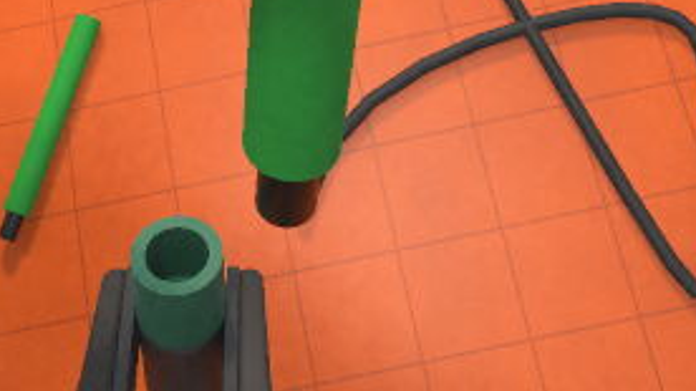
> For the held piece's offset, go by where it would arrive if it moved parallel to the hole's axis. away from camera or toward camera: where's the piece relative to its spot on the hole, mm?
toward camera, 4.7 mm
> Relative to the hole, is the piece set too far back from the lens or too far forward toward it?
Too far forward toward the lens, 4.7 mm.
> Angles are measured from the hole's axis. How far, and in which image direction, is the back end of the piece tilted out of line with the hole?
4° to the right
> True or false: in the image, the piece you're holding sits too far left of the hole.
False
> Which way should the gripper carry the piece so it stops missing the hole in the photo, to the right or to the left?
It should carry it to the left.
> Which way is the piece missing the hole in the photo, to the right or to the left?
It's missing it to the right.
